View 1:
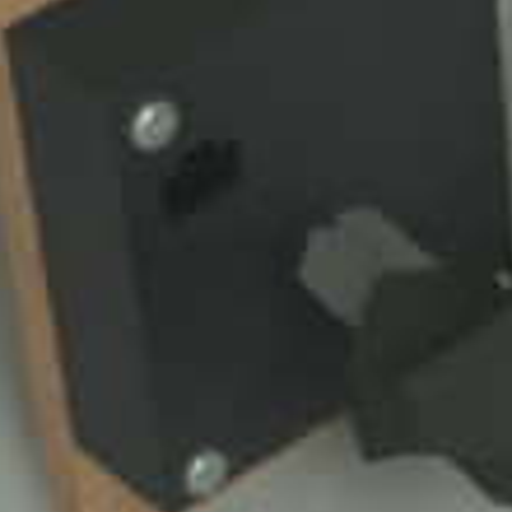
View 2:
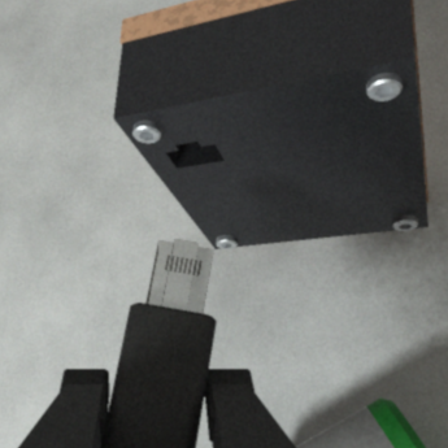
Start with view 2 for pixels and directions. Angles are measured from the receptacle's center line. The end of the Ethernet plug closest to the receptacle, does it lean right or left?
It leans right.
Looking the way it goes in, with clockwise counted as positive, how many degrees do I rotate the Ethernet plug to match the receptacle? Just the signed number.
-23
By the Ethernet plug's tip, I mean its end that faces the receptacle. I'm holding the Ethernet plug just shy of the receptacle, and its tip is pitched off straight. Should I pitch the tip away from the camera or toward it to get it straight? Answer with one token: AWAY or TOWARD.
AWAY
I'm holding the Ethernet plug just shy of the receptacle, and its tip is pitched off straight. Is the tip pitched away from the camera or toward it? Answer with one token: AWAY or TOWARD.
TOWARD
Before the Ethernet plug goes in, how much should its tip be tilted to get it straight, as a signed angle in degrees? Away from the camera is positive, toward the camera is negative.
+2°
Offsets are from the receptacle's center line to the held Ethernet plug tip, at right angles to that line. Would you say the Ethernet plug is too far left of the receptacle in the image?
Yes
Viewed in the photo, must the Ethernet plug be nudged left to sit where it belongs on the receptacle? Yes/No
No
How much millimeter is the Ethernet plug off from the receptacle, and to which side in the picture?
1 mm to the left
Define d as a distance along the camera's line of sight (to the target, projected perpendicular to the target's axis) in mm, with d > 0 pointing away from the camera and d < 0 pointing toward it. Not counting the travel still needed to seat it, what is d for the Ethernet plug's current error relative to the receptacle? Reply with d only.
-5
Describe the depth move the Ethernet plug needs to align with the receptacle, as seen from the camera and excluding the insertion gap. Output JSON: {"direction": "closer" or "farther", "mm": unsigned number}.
{"direction": "farther", "mm": 5}
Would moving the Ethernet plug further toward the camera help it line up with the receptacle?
No
